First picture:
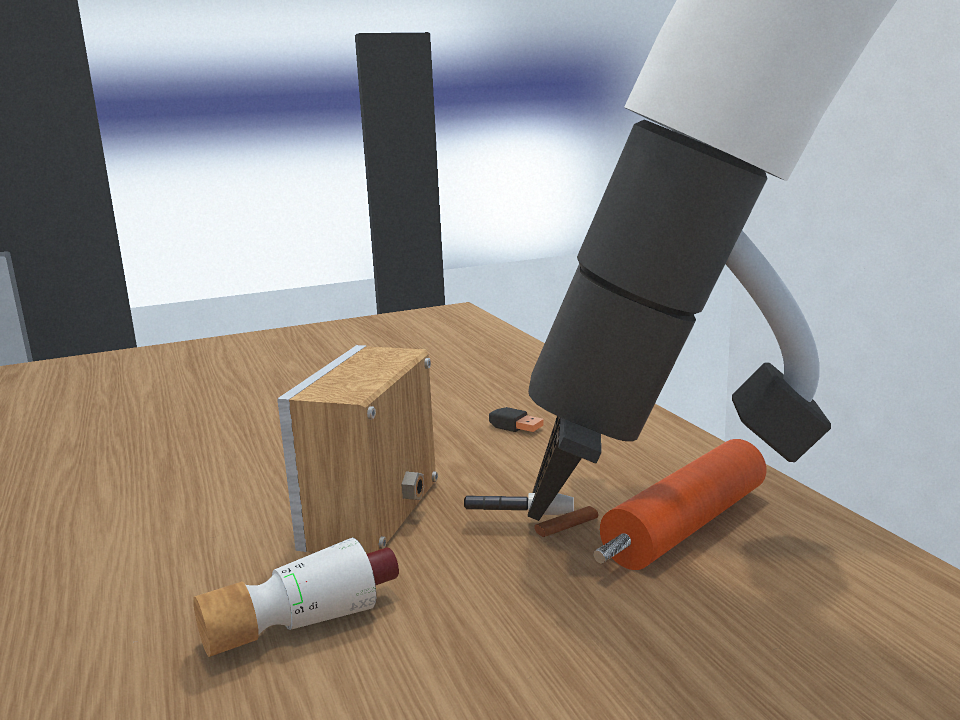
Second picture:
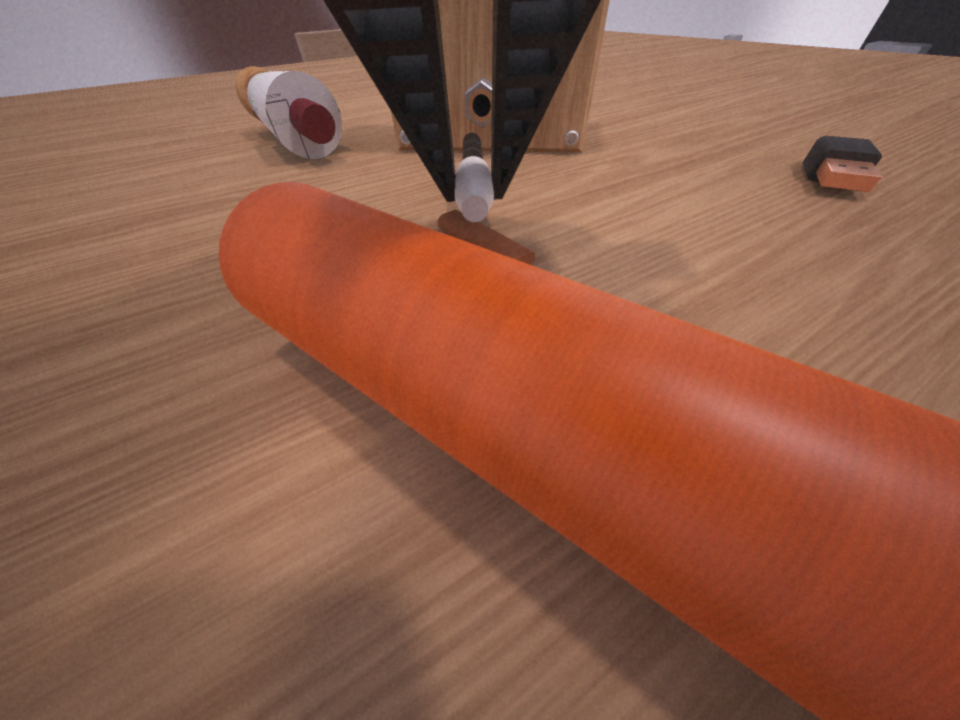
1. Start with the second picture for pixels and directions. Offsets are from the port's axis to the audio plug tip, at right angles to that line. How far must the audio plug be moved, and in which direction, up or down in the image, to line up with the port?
5.7 mm up

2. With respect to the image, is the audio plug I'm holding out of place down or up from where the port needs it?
down

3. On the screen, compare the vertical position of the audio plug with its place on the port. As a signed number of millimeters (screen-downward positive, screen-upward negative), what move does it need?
-5.7 mm

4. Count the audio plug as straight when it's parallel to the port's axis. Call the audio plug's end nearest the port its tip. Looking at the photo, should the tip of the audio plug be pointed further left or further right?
It should be pointed further right.
